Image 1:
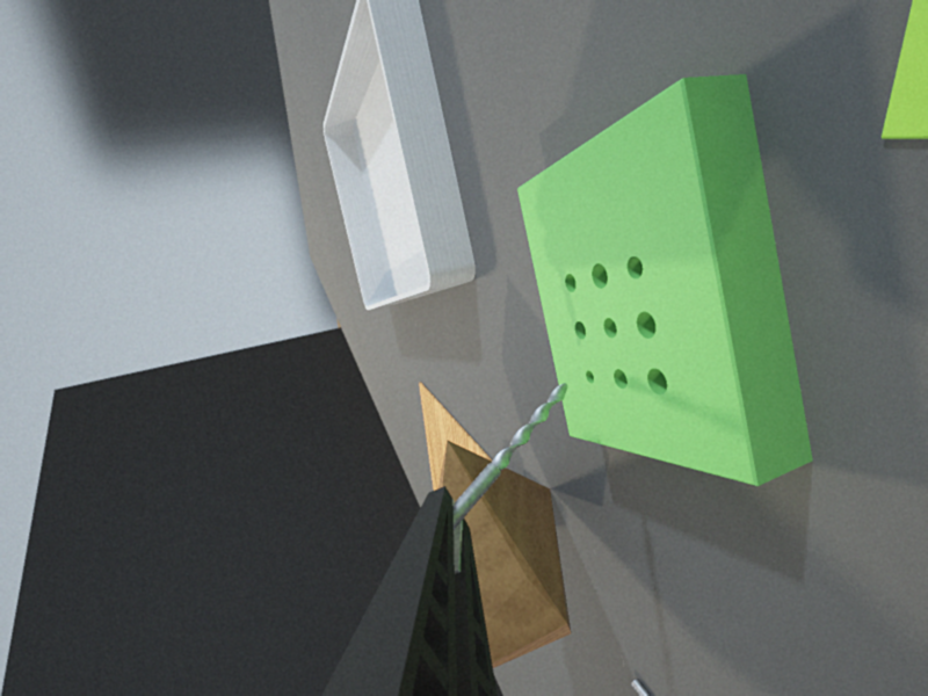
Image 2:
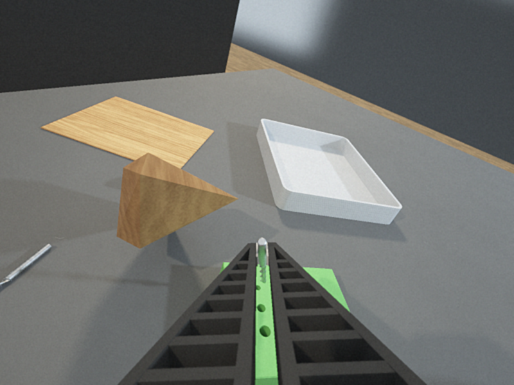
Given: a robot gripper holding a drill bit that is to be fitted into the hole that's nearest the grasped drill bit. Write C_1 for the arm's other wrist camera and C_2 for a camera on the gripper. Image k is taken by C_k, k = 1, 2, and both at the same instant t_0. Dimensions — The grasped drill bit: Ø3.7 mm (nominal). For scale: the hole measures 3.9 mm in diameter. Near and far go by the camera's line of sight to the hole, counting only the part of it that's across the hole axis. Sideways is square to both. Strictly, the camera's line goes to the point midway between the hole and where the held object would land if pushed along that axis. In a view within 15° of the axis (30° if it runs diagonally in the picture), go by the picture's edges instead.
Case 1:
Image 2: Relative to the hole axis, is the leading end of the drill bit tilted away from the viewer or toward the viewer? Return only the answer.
Away

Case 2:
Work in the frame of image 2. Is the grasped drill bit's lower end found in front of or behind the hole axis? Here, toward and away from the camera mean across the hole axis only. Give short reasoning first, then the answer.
Image 2: leading end at [263, 281], hole at [257, 287]
Image 1: leading end at [564, 387], hole at [589, 376]
Let g be the gap along the axis, d the offset away from image 2's camera, and s the offset to the right in image 2
s ≈ 1.3 mm
In image 2 it looks 4.7 mm out along the axis: 0.63 g + 0.78 d = 4.7
In image 1 it looks 0.7 mm across the axis (down is positive): -0.66 d - 0.75 s = 0.7
Solving: g = 10.6 mm, d = -2.5 mm
Answer: In front

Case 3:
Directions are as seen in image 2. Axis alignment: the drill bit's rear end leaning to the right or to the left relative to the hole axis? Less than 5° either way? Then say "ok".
Left
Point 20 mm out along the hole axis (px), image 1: [530, 395]
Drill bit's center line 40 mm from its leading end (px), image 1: [480, 485]
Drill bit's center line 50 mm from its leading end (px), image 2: [262, 251]
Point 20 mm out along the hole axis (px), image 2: [267, 267]
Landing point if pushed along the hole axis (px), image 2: [258, 291]
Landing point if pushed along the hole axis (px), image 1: [596, 377]

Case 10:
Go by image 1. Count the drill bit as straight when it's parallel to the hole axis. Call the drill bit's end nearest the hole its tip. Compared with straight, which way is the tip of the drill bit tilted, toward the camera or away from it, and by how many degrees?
Away from the camera, 17°
